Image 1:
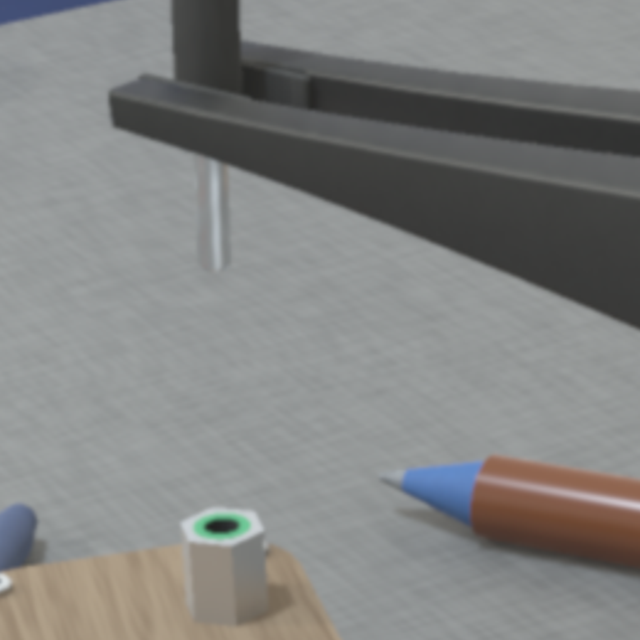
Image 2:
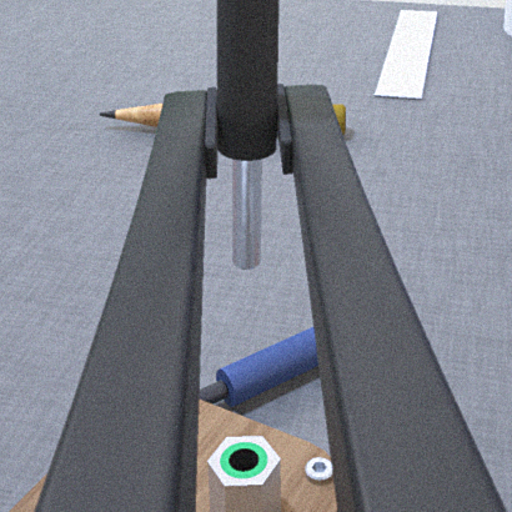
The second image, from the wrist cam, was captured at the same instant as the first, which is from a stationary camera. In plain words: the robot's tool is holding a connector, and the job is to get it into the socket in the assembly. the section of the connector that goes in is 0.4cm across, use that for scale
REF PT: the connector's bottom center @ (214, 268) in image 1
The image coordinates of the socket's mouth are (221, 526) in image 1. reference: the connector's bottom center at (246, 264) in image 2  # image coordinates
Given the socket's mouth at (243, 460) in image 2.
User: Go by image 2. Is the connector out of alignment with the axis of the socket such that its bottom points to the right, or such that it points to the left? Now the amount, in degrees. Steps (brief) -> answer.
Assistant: Bottom at (246, 264)
30 mm back along its center line: (247, 63)
If it were straight, that would be at (240, 63)
The difference has a component of 7.2 px to the right
At about 7.8 px/mm, that's 7.2 / 7.8 = 0.9 mm
Its rear end leans asin(0.9 / 30) = 2° that way, so its bottom points to the left
So: 2 degrees left
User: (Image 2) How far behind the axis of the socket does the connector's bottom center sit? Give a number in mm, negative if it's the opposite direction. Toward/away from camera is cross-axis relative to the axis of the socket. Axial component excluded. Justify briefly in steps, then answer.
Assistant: Image 2: bottom at (246, 264), socket at (243, 460)
Image 1: bottom at (214, 268), socket at (221, 526)
Let g be the gap along the axis, d the offset away from image 2's camera, and s the offset to the right in image 2
s ≈ 1.3 mm
In image 2 it looks 24.7 mm out along the axis: 0.72 g + 0.69 d = 24.7
In image 1 it looks 1.1 mm across the axis (right is positive): -0.68 d + 0.74 s = 1.1
Solving: g = 34.5 mm, d = -0.2 mm
So: -0.2
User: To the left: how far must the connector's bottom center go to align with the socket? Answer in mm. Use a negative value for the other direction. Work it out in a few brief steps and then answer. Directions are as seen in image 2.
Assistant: Bottom at (246, 264), socket at (243, 460)
Gap along the axis ≈ 34.5 mm
Pushed straight in, it lands at (252, 460)
Its miss has a component of 8.7 px to the right
Scale that way ≈ 6.62 px/mm
Offset = 8.7 / 6.62 = 1.3 mm
So: 1.3
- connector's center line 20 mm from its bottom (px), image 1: (209, 107)
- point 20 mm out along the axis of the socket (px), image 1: (212, 381)
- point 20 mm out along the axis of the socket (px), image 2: (240, 350)
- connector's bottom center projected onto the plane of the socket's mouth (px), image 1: (230, 523)
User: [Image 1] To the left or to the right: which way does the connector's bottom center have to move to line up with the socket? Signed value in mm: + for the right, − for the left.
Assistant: -1.1
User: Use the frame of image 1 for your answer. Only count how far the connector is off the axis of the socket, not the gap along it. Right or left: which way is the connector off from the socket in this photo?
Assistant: It's off to the right.
